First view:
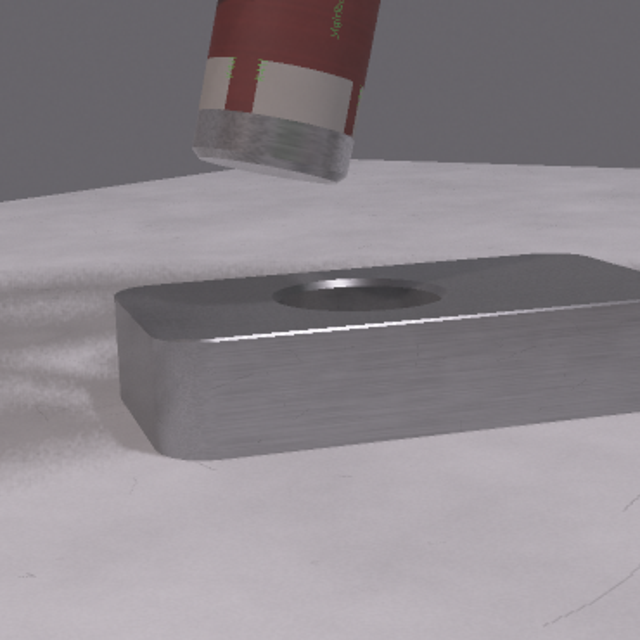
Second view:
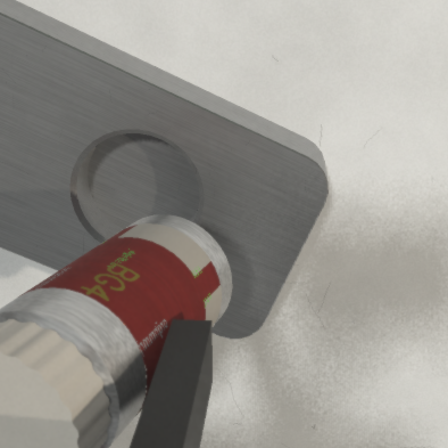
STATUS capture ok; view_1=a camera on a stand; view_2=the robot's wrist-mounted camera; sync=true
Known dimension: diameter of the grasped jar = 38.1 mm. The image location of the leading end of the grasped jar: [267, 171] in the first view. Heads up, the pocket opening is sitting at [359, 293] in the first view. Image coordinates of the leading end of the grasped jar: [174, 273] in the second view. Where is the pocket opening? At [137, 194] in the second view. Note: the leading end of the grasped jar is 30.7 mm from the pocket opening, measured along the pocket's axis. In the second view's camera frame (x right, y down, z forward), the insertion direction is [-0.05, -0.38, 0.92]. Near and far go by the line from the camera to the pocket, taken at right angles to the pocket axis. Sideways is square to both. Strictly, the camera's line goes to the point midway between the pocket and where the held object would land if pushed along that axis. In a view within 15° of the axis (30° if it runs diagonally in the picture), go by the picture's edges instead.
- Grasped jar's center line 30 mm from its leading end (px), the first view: [290, 46]
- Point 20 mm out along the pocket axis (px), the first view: [358, 212]
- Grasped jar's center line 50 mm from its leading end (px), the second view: [88, 348]
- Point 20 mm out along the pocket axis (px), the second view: [124, 214]
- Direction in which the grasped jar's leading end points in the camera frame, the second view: [0.22, -0.34, 0.91]
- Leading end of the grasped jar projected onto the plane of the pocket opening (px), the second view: [187, 237]
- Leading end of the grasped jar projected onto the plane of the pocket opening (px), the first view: [272, 296]

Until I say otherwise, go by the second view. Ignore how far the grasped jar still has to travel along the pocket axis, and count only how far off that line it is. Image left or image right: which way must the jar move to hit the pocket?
Image left

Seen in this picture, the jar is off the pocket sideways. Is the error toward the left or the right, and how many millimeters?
Toward the right, 20.9 mm

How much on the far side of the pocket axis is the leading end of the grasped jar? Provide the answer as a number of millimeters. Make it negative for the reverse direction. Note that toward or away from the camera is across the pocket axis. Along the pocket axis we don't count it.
5.7

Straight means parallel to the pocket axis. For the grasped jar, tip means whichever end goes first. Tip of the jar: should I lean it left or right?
Left.

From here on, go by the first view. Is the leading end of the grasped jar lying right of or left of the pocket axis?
Left

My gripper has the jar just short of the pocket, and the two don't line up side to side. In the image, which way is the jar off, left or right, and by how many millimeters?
Left, 21.7 mm
